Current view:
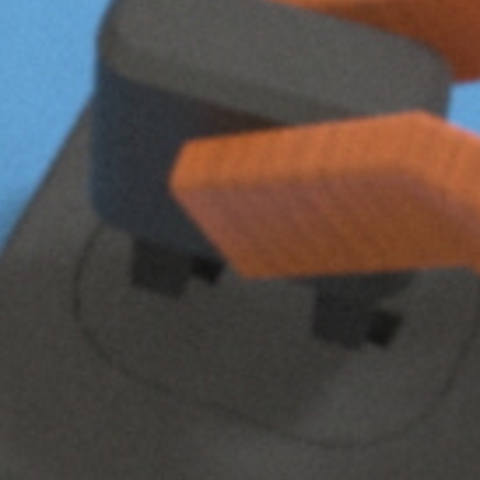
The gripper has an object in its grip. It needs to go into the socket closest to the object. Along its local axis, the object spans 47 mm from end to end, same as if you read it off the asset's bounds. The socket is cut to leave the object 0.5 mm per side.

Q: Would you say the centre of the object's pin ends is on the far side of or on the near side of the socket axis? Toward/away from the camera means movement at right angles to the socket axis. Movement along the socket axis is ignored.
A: Near side
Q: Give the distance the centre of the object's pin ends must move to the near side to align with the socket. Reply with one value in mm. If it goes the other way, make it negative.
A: -5.8
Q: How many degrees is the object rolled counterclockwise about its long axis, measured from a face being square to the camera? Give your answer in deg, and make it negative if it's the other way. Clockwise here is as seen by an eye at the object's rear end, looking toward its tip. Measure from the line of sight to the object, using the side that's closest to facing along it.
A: -13
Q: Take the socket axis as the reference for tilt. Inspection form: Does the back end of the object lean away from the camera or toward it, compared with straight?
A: The back end leans 2° away from the camera.
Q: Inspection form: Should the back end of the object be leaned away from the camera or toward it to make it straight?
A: The back end should be leaned 2° toward the camera.
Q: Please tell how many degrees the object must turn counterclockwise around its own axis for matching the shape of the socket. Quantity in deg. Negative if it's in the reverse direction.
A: -5
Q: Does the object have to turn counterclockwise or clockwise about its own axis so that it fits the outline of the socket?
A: Clockwise
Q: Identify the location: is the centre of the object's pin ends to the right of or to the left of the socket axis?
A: Left
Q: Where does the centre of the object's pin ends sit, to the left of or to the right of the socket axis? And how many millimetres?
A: 3.3 mm left
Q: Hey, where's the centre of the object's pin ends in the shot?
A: (250, 308)
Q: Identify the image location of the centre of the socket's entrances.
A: (280, 289)
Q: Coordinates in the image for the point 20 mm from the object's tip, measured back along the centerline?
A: (260, 201)
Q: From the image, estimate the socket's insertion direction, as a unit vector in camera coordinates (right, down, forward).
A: [-0.08, 0.64, 0.76]
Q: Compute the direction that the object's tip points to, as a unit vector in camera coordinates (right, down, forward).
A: [-0.09, 0.68, 0.73]
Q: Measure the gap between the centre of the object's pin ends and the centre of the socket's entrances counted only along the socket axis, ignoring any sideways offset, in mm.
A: 3.8
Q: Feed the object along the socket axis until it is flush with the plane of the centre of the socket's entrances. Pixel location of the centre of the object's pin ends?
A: (248, 327)
